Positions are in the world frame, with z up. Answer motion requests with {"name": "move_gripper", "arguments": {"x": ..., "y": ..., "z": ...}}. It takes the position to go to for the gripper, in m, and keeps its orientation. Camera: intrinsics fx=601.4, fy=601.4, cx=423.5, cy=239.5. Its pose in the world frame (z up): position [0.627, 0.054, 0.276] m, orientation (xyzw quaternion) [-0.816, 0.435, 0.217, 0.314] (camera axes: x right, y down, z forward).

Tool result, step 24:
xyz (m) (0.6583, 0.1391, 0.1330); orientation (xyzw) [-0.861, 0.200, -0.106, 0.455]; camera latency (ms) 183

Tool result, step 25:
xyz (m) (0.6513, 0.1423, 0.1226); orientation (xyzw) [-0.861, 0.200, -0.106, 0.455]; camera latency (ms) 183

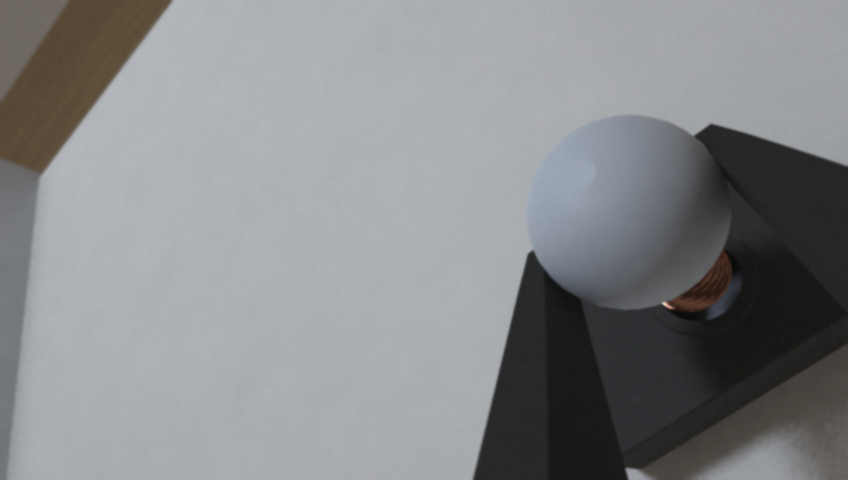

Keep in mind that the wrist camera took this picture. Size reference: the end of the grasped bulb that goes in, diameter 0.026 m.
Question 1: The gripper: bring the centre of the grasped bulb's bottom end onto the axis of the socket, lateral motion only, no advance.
{"name": "move_gripper", "arguments": {"x": 0.6511, "y": 0.1419, "z": 0.1226}}
